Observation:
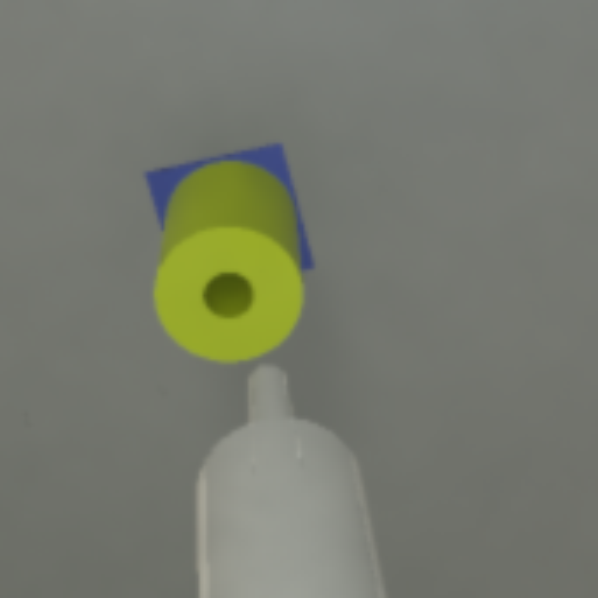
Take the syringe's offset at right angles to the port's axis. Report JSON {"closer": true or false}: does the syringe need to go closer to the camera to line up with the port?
{"closer": true}

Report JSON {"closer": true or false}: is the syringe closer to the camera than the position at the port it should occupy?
{"closer": false}

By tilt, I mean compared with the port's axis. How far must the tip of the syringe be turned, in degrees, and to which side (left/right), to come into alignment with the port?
2 degrees, right

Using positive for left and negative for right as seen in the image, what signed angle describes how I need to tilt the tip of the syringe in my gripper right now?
-2°

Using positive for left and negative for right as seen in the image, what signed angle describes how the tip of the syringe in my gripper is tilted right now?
2°

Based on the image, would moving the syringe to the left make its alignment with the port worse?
No

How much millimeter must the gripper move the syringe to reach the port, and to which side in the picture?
4.0 mm to the left
